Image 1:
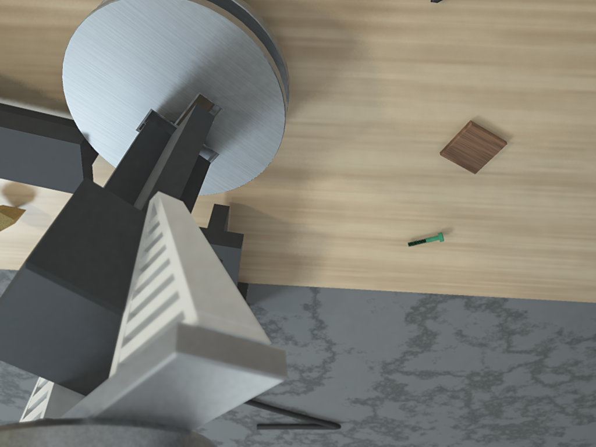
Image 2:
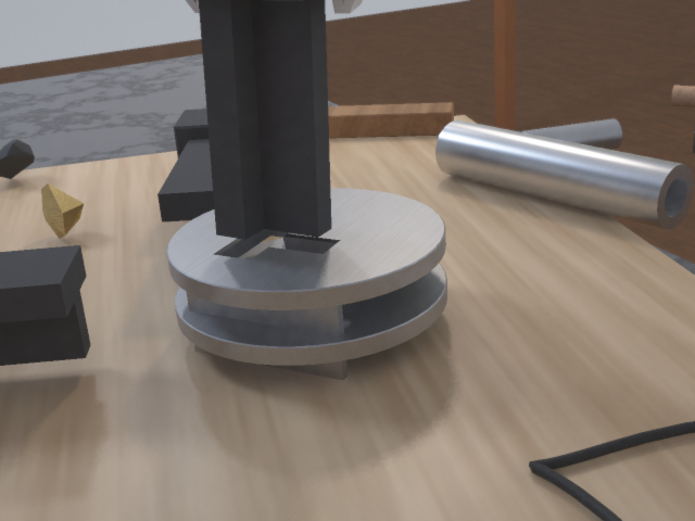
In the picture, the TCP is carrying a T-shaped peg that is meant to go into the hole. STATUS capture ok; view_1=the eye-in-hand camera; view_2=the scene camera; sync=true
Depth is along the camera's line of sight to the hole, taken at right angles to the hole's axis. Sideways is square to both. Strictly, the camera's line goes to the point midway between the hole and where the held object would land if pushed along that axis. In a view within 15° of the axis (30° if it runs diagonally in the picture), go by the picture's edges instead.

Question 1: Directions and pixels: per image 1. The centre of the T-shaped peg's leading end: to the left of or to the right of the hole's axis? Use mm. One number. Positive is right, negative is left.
-0.4

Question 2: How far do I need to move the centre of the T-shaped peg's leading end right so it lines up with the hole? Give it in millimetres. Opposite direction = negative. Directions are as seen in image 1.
0.4

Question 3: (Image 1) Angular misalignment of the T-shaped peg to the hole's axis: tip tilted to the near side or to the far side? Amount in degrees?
far side, 2°

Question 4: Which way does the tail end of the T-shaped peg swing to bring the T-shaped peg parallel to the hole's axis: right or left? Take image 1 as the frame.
right

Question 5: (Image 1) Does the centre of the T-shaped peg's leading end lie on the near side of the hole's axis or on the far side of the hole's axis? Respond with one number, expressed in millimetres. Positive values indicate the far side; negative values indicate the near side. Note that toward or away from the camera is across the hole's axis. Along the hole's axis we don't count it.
0.5
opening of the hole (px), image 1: (189,128)
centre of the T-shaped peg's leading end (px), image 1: (186,134)
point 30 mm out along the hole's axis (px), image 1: (172,169)
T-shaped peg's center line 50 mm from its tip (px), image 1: (150,207)
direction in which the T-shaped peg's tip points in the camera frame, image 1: [0.07, -0.65, 0.76]
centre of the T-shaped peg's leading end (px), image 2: (283,226)
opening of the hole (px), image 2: (285,241)
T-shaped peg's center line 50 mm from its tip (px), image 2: (275,76)
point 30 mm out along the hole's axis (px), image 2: (276,154)
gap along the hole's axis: 5.0 mm
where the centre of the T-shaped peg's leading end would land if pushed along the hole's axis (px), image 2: (284,240)
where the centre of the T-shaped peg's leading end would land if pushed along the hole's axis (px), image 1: (188,128)
